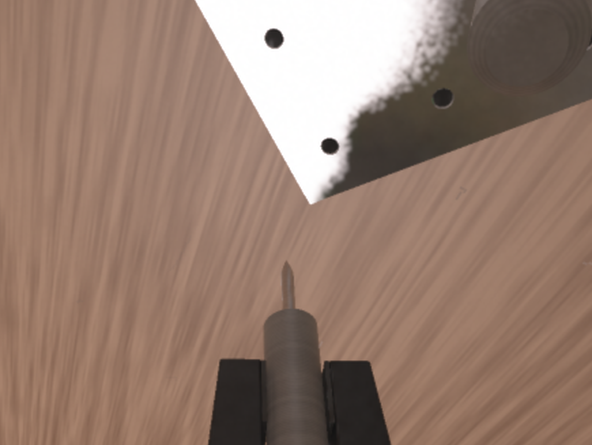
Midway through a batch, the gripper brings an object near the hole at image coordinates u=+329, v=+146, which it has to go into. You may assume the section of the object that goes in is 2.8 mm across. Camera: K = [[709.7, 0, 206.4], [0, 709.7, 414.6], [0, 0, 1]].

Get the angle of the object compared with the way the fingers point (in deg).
0

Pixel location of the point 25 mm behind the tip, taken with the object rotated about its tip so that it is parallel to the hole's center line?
[256, 335]

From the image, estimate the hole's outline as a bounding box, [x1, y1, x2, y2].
[321, 138, 337, 154]

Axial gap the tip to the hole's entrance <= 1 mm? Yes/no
yes

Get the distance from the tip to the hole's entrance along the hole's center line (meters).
0.0002

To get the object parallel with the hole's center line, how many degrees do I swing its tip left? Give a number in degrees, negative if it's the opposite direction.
-16

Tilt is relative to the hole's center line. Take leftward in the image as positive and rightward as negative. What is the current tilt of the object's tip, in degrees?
16°

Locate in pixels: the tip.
[286, 261]

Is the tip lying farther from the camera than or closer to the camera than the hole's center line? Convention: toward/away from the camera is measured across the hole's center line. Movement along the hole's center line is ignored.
farther

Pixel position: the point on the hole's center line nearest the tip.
[329, 146]

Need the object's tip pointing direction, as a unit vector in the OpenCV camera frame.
[0.03, -0.79, 0.62]

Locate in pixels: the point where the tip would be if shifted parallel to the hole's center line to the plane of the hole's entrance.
[286, 260]

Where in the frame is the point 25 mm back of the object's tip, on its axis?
[290, 340]
